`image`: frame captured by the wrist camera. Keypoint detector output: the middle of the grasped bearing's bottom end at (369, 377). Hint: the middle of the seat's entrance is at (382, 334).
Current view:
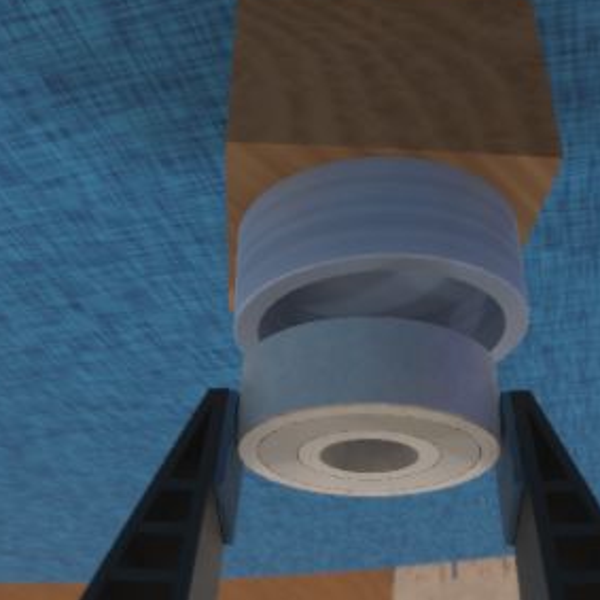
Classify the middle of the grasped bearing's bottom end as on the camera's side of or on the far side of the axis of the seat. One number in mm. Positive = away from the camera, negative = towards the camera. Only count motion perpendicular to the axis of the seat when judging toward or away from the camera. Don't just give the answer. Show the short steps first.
Leading end at (369, 377), seat at (382, 334)
Gap along the axis ≈ 8.4 mm
Pushed straight in, it lands at (367, 328)
Its miss has a component of 6.4 px towards the camera
Scale that way ≈ 2.93 px/mm
Offset = 6.4 / 2.93 = 2.2 mm
Answer: -2.2

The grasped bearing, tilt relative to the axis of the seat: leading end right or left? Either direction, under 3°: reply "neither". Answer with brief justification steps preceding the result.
Leading end at (369, 377)
10 mm back along its center line: (369, 438)
If it were straight, that would be at (371, 438)
The difference has a component of 2.6 px left
At about 6.78 px/mm, that's 2.6 / 6.78 = 0.4 mm
Its tail end leans asin(0.4 / 10) = 2° that way, so its leading end points right
Answer: neither

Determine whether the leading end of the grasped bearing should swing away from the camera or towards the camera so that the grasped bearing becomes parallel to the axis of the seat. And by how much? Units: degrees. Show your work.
If it were straight, the grasped bearing would be seen about 65° from end-on
It's seen about 65° from end-on
Its tail end leans 65 - 65 = 0°
Answer: 0°

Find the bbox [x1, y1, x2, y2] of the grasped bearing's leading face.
[243, 316, 496, 424]

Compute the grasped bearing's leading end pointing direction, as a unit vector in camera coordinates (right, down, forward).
[0.00, -0.85, 0.52]

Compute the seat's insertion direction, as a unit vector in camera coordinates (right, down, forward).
[-0.04, -0.85, 0.52]
